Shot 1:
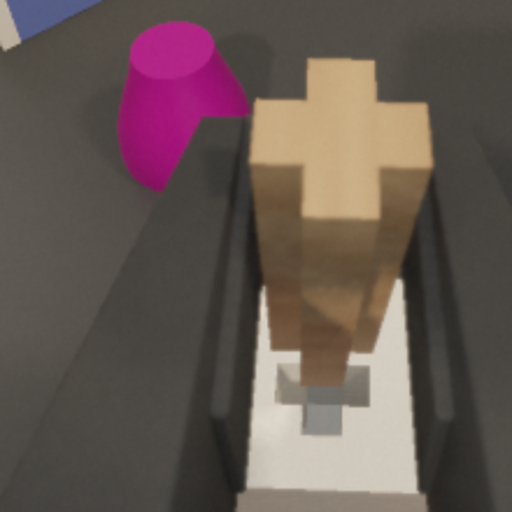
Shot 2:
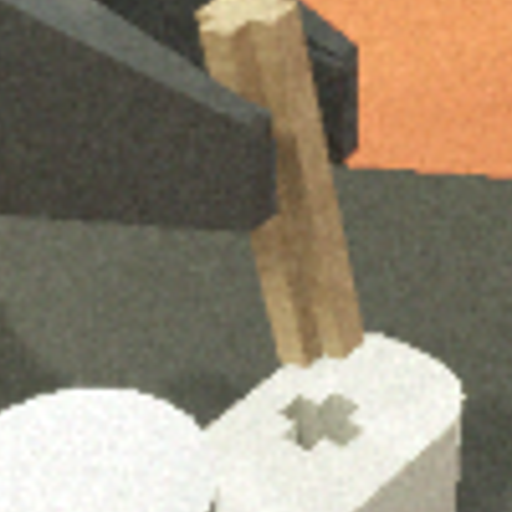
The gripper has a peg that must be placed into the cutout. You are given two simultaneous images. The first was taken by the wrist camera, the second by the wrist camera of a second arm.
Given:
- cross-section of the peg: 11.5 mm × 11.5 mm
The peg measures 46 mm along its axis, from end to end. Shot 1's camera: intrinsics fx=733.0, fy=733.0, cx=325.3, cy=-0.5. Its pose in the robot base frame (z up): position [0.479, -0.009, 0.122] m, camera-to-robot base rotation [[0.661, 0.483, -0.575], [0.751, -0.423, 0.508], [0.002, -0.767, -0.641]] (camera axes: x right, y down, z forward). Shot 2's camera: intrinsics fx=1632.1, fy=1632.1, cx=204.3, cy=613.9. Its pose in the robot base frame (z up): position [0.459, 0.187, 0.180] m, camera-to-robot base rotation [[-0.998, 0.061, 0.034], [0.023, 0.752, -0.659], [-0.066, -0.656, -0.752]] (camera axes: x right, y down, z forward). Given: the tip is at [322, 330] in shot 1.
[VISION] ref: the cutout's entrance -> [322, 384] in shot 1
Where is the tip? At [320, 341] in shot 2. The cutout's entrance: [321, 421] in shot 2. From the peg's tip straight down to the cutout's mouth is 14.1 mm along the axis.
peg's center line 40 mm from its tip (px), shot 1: [337, 174]
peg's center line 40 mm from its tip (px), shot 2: [257, 59]
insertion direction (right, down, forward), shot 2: [0.07, 0.66, 0.75]
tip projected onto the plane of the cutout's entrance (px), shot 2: [321, 421]
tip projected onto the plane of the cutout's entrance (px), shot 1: [322, 383]
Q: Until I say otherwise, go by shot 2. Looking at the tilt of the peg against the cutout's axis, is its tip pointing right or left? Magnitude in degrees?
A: right, 10°
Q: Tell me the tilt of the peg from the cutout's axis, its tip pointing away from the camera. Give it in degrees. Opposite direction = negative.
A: -6
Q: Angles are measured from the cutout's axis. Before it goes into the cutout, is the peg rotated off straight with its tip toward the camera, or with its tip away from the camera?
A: It's rotated with its tip toward the camera.
